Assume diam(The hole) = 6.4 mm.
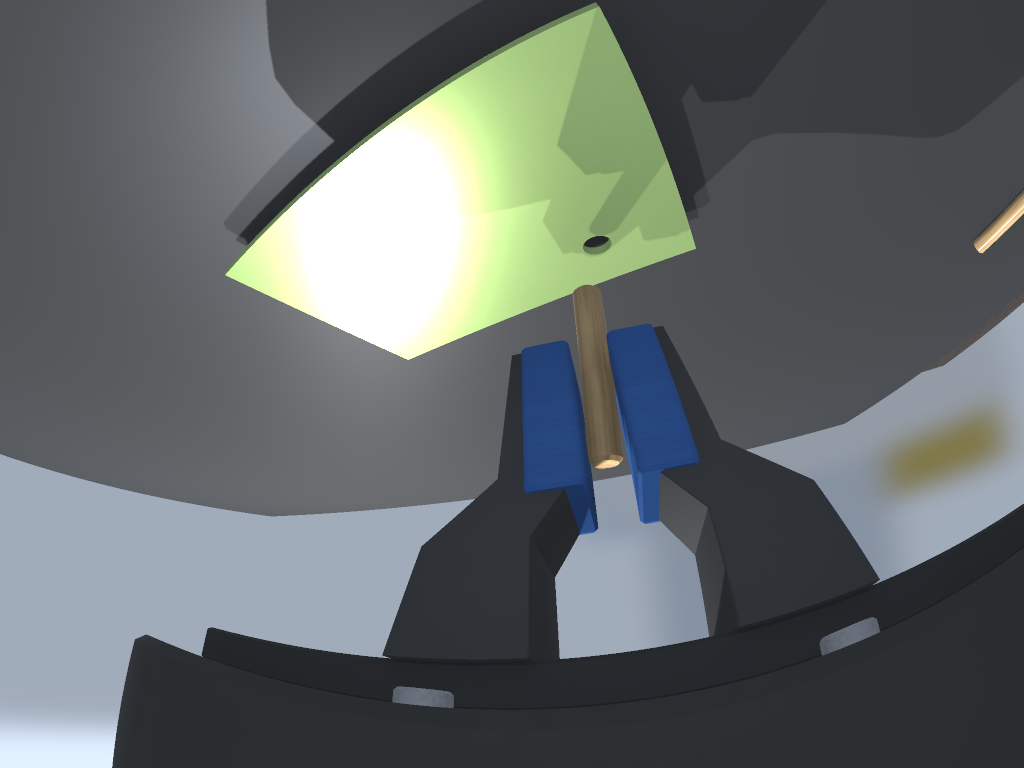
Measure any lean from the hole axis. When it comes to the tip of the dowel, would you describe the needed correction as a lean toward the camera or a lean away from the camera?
Toward
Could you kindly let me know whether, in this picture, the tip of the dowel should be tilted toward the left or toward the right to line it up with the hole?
The tip should be tilted toward the left.
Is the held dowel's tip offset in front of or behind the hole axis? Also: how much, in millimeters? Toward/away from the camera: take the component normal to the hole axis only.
behind, 3 mm
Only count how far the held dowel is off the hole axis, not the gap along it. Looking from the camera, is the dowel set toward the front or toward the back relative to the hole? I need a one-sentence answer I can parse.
It is set toward the back.
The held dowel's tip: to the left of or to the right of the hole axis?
left
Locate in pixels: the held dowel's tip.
[586, 292]
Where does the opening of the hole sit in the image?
[597, 245]
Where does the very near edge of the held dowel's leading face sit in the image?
[584, 284]
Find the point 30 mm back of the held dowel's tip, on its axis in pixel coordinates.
[601, 422]
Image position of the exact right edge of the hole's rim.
[611, 242]
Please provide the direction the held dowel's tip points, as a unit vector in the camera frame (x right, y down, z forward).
[0.00, -0.88, 0.47]
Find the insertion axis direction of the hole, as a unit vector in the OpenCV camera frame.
[-0.11, -0.93, 0.36]
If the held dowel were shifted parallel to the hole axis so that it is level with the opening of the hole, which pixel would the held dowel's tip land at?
[578, 257]
